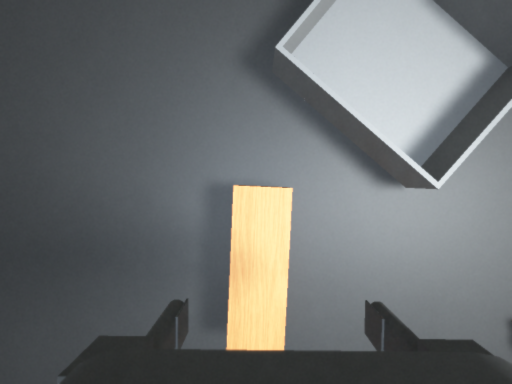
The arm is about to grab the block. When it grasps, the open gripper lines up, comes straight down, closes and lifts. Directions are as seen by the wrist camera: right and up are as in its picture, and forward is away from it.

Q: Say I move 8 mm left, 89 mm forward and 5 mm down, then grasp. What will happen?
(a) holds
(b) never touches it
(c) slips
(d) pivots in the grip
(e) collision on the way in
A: a

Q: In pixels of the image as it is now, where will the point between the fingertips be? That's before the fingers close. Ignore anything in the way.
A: [258, 269]

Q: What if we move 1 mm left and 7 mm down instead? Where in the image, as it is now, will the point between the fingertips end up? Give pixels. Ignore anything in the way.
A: [273, 329]

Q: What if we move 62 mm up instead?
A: [276, 190]
